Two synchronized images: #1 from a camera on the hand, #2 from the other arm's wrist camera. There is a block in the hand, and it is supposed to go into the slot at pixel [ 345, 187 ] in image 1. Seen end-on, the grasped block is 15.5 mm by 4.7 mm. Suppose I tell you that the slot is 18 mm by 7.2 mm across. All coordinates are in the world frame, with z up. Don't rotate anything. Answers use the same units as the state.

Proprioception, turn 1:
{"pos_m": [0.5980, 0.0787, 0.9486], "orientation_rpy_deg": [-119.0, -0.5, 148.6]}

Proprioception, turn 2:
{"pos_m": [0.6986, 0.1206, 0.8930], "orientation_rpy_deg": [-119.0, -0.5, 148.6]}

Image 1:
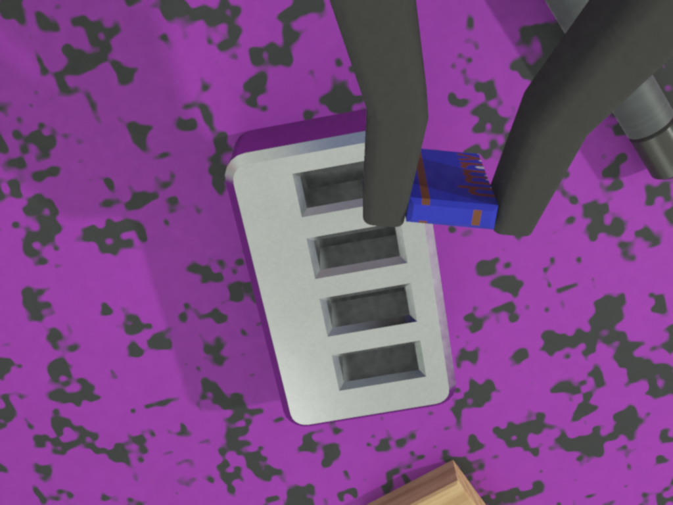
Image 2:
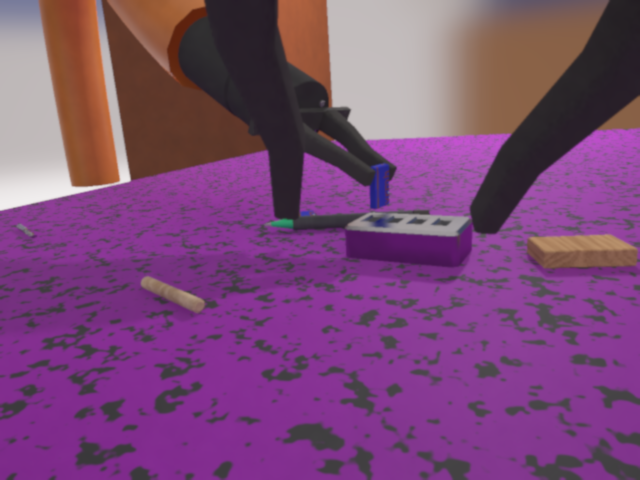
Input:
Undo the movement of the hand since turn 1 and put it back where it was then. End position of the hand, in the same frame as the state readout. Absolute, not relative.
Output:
[0.5980, 0.0787, 0.9486]

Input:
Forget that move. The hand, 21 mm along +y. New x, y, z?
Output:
[0.6986, 0.1416, 0.8930]

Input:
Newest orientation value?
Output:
[-119.0, -0.5, 148.6]
